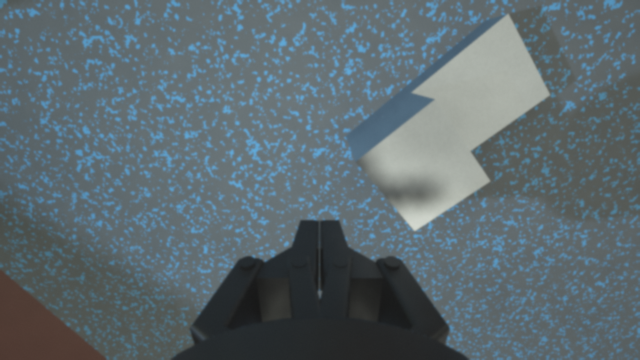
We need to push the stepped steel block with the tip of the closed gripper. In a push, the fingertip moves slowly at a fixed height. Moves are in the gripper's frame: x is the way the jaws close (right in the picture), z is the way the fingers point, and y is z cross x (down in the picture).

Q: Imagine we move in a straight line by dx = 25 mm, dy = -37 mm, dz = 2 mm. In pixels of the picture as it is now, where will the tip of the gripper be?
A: (391, 150)

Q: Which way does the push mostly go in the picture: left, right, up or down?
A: up

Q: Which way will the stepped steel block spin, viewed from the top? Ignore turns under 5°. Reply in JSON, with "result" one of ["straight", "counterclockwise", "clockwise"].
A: {"result": "clockwise"}

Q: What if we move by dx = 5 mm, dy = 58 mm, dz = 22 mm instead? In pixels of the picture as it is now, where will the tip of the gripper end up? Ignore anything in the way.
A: (328, 299)
